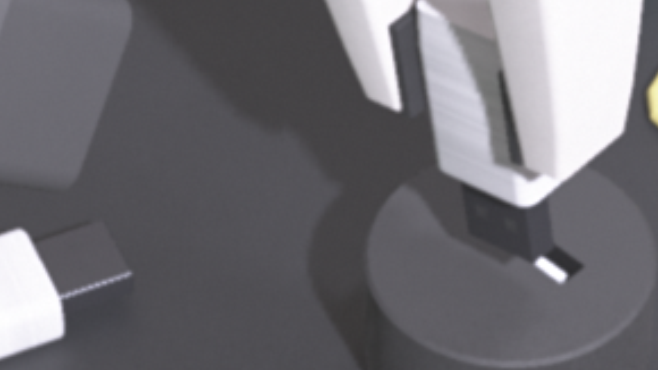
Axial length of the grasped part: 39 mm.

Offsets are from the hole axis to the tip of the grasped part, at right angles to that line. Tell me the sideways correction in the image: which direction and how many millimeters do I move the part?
Right, 4.3 mm

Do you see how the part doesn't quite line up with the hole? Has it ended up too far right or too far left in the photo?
It's ended up too far left.

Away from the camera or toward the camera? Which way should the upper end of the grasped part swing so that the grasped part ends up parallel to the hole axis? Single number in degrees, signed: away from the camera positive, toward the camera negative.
-8

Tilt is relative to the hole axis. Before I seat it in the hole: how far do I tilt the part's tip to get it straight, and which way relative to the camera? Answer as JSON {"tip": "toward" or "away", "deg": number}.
{"tip": "away", "deg": 8}

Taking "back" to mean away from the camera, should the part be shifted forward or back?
back

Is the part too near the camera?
Yes

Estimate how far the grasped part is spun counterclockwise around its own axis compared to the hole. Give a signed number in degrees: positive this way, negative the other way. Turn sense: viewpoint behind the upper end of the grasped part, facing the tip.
4
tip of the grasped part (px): [511, 241]
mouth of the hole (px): [541, 252]
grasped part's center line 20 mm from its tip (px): [494, 126]
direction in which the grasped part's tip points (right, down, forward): [0.16, 0.76, 0.64]
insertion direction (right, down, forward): [0.03, 0.66, 0.75]
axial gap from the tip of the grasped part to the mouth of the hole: 7.6 mm
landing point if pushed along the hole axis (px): [510, 278]
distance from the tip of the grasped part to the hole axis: 6.6 mm
